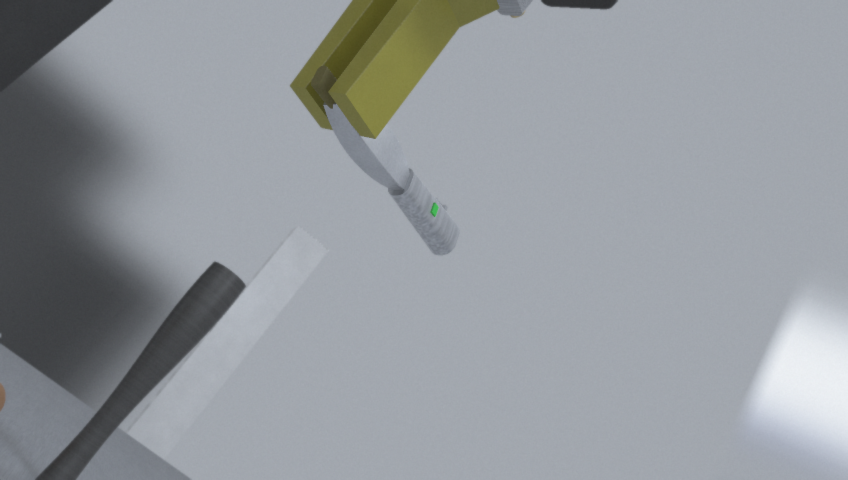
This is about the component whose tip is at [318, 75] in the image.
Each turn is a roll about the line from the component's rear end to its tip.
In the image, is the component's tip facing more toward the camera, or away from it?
Toward
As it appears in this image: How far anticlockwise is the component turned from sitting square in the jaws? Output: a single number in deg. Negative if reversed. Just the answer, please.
+13.3
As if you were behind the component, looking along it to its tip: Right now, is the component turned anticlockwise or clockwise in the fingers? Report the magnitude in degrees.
13.3° clockwise
